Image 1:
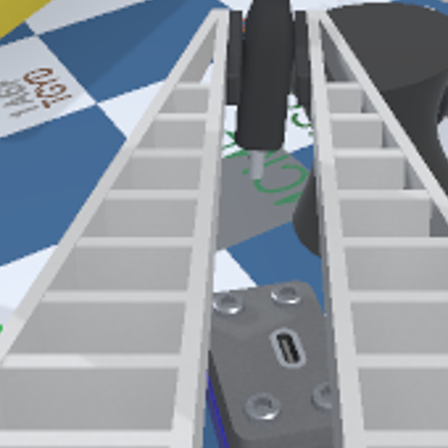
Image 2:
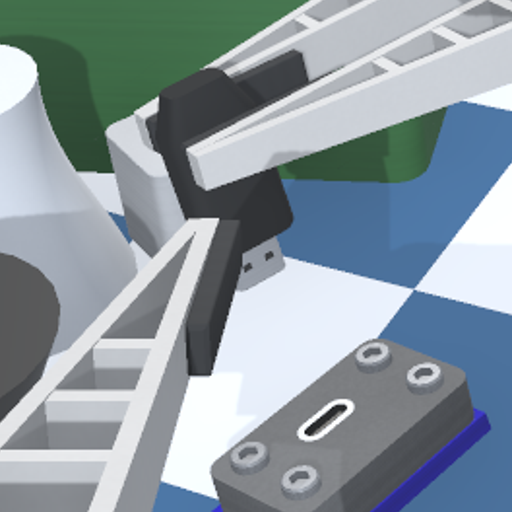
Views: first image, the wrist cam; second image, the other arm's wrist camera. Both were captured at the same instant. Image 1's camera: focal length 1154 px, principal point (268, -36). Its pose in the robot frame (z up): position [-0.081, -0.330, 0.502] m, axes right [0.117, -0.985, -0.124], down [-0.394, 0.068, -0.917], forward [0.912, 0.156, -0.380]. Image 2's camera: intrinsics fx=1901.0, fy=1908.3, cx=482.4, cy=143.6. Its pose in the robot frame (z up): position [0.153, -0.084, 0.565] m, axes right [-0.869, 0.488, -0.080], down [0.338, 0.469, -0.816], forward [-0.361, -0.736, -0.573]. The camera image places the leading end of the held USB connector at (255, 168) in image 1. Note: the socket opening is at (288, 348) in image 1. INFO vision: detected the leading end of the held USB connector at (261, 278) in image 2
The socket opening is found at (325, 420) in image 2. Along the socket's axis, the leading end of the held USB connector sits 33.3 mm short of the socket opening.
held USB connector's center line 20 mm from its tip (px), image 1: (266, 63)
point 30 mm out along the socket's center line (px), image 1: (289, 204)
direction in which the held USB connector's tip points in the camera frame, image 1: [-0.09, 0.94, 0.33]
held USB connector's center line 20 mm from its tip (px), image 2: (218, 159)
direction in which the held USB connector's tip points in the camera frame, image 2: [0.25, 0.87, 0.43]
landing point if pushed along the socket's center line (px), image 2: (311, 455)
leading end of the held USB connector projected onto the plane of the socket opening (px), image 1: (256, 325)
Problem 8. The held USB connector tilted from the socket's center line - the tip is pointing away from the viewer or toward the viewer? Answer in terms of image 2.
toward
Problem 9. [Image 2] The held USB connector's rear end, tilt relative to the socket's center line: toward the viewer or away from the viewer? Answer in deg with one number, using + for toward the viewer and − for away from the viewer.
-4
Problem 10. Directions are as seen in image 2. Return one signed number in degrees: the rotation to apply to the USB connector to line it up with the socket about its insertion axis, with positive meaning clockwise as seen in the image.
-14
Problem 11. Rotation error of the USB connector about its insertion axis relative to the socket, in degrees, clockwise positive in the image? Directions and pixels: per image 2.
+14
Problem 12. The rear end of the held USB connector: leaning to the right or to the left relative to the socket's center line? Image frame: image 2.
left
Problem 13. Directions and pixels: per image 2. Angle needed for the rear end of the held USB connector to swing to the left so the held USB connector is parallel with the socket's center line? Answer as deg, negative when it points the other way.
-3
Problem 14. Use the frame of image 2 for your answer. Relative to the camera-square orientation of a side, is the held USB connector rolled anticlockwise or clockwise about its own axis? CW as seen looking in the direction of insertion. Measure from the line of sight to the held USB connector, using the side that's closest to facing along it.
anticlockwise
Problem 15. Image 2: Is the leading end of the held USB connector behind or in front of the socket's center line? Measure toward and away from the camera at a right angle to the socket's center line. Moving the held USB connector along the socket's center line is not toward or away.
in front
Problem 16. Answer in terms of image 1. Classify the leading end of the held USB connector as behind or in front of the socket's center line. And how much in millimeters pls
6.1 mm behind
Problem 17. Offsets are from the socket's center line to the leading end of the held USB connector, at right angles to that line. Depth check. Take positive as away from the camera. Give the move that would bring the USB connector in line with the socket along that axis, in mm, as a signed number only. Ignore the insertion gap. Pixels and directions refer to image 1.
-6.1
